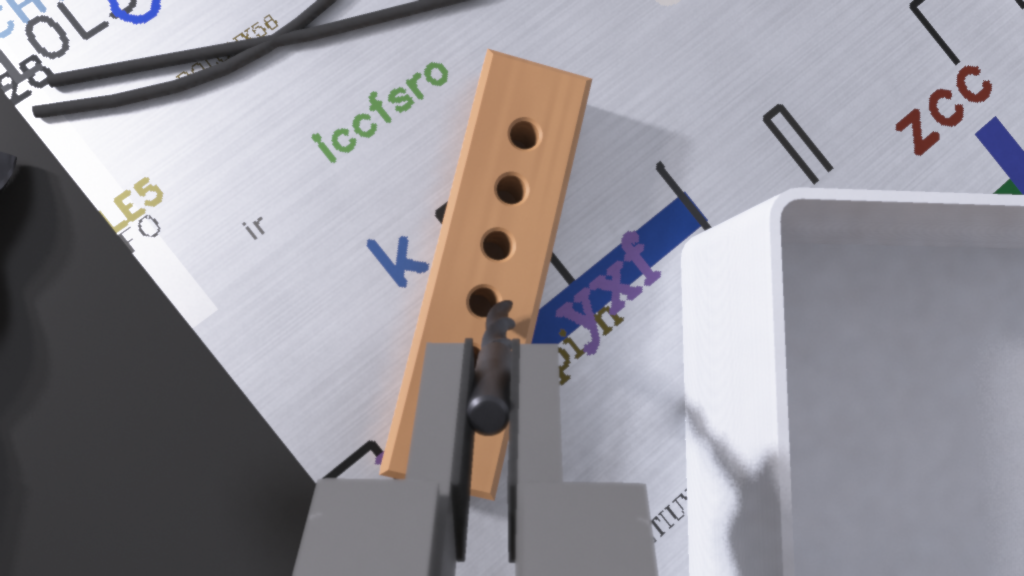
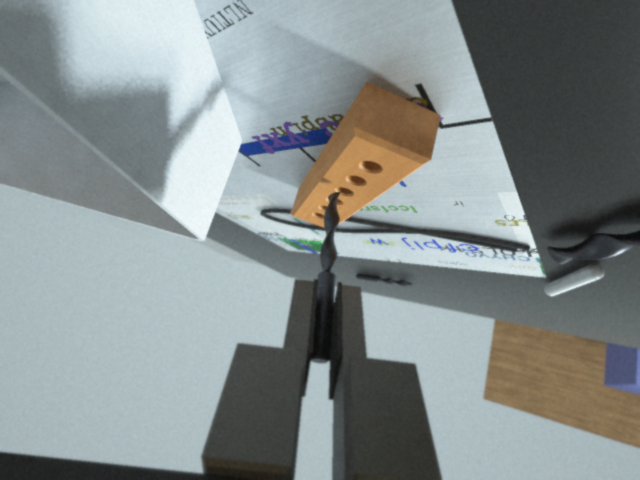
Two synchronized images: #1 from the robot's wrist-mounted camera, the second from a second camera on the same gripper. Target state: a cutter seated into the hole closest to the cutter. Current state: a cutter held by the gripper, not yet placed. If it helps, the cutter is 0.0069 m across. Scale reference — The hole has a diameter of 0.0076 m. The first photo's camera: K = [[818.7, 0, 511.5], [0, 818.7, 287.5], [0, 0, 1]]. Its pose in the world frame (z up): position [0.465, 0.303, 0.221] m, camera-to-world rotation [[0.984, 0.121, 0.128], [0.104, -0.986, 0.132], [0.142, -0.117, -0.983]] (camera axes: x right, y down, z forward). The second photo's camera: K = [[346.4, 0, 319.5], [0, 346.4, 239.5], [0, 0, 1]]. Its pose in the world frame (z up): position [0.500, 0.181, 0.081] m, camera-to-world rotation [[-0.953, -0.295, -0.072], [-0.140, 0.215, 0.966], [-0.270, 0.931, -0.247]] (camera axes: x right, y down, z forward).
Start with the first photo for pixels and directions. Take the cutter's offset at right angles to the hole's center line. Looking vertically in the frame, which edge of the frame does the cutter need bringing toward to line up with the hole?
The top edge
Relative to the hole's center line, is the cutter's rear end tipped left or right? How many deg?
Left, 9°
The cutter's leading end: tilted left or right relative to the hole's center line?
Right
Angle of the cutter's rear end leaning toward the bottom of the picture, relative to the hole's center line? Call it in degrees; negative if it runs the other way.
19
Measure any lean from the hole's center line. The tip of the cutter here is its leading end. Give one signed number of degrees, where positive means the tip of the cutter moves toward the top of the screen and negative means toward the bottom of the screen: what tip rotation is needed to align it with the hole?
-19
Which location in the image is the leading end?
[502, 310]
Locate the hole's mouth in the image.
[484, 302]
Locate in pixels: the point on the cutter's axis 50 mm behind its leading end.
[493, 374]
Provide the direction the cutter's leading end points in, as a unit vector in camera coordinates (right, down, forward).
[0.02, -0.21, 0.98]
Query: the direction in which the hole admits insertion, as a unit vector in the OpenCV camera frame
[-0.14, 0.12, 0.98]
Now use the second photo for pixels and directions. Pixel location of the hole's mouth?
[344, 191]
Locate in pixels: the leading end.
[334, 195]
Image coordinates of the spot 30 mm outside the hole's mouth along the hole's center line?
[326, 254]
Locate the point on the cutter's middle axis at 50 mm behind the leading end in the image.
[324, 300]
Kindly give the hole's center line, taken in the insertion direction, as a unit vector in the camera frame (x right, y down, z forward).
[0.27, -0.93, 0.25]
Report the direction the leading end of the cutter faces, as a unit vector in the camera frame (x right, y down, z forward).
[0.09, -0.83, 0.55]
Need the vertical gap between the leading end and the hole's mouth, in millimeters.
3.9 mm
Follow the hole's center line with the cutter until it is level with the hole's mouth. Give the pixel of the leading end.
[336, 187]
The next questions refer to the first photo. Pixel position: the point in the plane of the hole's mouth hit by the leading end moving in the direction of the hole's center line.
[500, 312]
